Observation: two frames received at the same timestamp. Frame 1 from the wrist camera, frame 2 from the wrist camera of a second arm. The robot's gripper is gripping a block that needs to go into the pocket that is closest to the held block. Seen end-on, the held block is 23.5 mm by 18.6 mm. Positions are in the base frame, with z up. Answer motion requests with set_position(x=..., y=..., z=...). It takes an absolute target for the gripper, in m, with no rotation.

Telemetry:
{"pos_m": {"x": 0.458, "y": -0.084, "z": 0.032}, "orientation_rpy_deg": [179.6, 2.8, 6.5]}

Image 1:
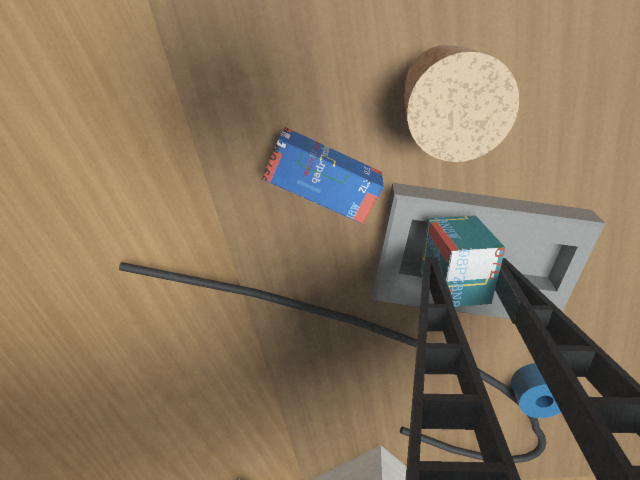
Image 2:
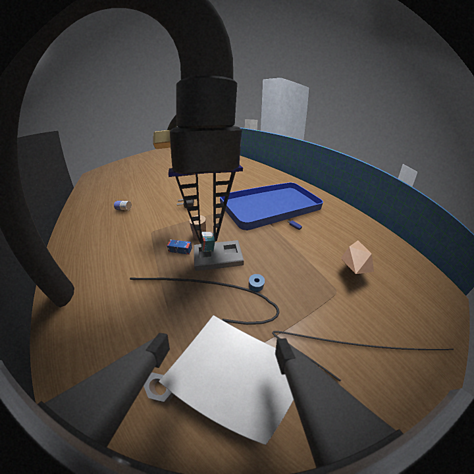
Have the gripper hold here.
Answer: set_position(x=0.458, y=-0.084, z=0.032)
